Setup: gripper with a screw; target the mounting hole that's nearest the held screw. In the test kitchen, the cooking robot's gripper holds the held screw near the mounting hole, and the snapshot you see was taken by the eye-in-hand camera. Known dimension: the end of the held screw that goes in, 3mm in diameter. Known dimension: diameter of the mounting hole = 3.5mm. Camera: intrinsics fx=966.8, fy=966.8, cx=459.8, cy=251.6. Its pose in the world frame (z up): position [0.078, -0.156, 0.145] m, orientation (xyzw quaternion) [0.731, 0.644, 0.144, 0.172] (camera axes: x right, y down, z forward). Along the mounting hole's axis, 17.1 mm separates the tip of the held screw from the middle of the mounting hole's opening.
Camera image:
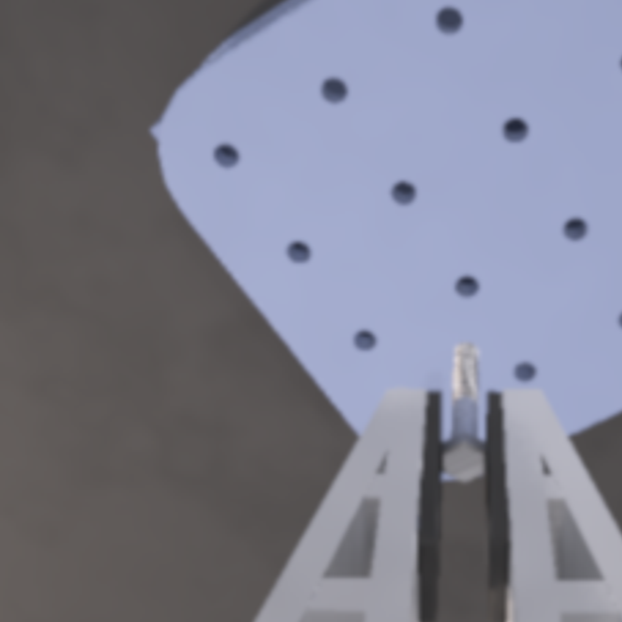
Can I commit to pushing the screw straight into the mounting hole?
Yes. It's lined up and straight, so guide it straight in.
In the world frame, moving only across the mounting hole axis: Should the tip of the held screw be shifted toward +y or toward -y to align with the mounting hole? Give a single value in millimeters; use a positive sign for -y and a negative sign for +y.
0.0
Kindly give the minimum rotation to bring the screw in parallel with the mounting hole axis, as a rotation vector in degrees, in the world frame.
[0, 0, 0]
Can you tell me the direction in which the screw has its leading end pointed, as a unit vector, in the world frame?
[0.00, 0.01, -1.00]
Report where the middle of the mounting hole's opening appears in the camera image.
(467, 286)
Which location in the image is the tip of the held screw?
(466, 351)
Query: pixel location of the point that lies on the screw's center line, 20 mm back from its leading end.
(464, 450)
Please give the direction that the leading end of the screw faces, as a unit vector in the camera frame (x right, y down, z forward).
[0.02, -0.44, 0.90]
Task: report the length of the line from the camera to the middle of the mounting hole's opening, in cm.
13.7 cm
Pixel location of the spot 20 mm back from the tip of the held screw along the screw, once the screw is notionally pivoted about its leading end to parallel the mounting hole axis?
(465, 450)
